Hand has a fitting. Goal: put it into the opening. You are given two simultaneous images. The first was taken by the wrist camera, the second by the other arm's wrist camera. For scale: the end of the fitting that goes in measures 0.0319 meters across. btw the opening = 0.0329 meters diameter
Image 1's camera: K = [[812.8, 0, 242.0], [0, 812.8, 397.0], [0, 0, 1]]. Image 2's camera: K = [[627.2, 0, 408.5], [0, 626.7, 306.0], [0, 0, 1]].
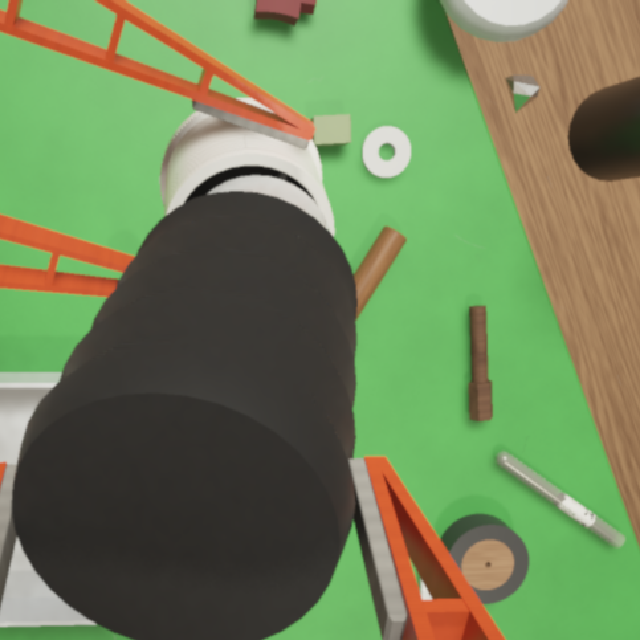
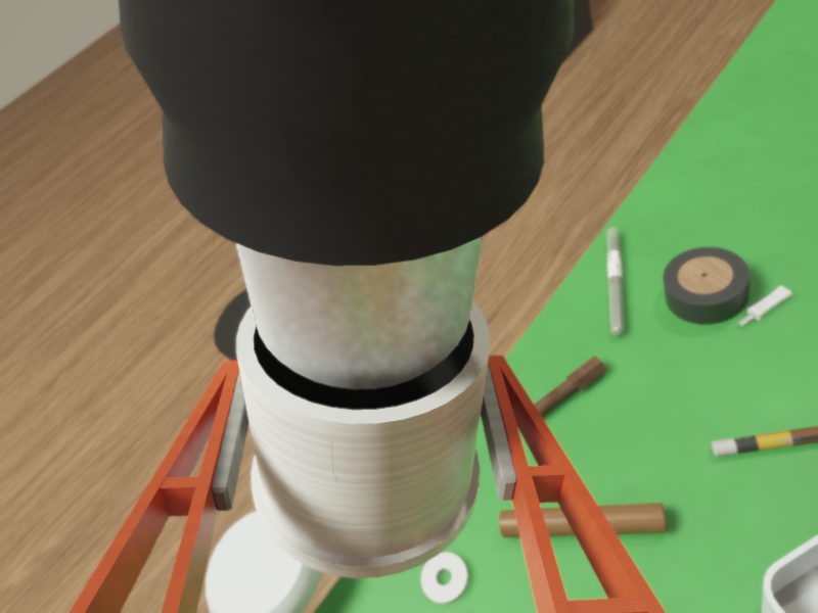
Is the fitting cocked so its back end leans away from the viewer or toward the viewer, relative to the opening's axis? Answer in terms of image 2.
toward
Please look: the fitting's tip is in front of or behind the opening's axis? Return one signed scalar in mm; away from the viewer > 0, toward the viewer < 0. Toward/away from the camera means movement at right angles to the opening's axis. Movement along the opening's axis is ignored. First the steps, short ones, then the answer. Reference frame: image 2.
Image 2: tip at [363, 305], opening at [364, 330]
Image 1: tip at [258, 246], opening at [249, 237]
Let g be the gap along the axis, d the offset away from image 2's camera, and s the offset to the right in image 2
s ≈ -0.1 mm
In image 2 it looks 3.7 mm out along the axis: 0.78 g + 0.63 d = 3.7
In image 1 it looks 1.8 mm across the axis (right is positive): 0.88 d - 0.48 s = 1.8
Solving: g = 3.1 mm, d = 2.0 mm
Answer: 2.0
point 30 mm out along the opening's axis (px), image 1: [259, 306]
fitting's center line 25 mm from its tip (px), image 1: [244, 293]
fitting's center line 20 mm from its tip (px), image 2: [359, 199]
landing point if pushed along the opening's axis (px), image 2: [364, 321]
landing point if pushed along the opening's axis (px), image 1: [257, 240]
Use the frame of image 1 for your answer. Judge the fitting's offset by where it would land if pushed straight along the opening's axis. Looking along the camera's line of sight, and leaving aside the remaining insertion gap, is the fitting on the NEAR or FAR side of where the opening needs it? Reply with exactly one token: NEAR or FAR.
FAR
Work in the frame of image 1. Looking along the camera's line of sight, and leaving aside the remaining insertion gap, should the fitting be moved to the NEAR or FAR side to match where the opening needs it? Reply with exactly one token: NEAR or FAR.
NEAR
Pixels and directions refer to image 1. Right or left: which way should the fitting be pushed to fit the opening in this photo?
It should be pushed to the left.
